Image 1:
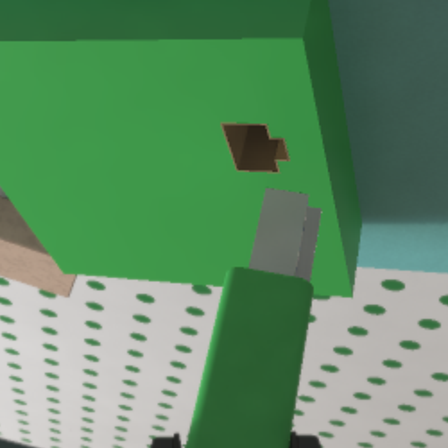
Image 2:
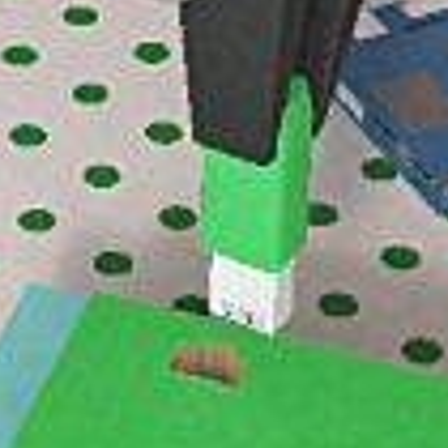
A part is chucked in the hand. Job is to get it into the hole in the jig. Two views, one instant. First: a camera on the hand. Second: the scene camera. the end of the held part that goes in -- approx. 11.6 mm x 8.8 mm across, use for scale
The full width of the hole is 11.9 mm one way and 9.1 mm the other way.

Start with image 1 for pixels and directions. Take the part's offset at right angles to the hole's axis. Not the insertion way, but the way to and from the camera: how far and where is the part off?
3.4 mm too far from the camera
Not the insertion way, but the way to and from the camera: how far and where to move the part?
3.4 mm closer to the camera
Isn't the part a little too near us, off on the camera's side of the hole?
No
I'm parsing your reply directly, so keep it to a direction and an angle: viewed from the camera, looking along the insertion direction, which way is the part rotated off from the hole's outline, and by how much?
clockwise 11°
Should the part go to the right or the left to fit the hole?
It should go to the left.
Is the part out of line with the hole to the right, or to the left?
right
